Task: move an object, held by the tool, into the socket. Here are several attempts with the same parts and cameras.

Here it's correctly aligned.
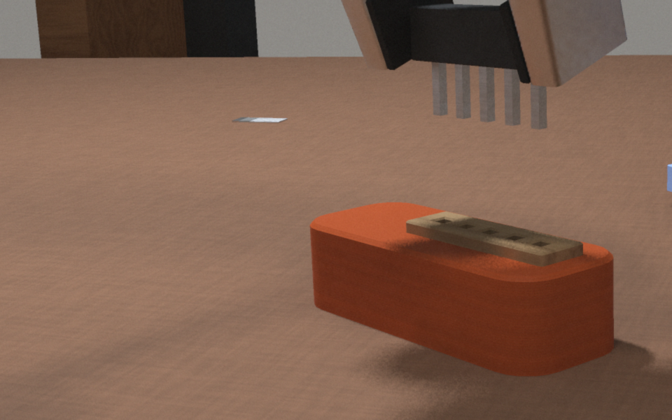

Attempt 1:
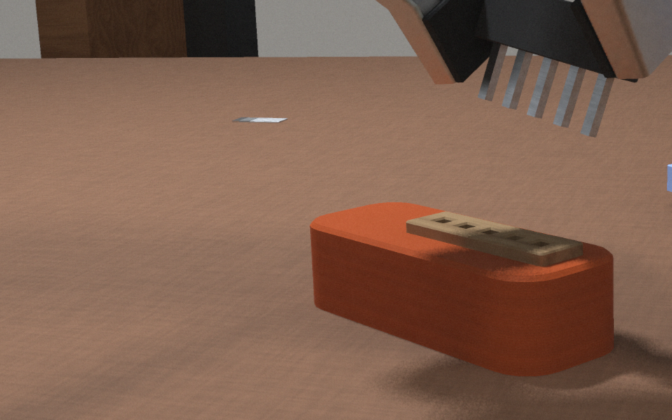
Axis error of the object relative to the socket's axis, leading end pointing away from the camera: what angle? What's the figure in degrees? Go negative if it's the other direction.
-5

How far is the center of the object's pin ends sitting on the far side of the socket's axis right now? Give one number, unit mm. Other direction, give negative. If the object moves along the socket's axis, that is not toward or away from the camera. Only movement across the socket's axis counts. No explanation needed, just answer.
-9
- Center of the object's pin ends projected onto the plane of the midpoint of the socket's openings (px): (536, 240)
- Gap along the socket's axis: 28 mm

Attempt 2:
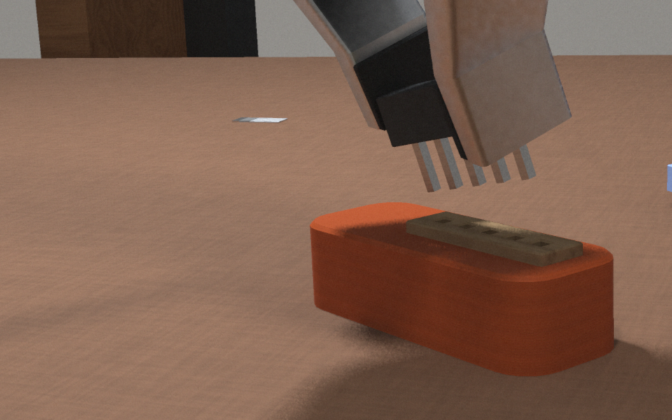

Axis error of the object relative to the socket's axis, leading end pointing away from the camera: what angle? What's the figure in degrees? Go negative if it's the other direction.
-2

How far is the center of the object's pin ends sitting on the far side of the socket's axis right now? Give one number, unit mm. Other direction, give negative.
2
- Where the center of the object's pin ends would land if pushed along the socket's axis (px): (480, 228)
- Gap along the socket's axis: 11 mm
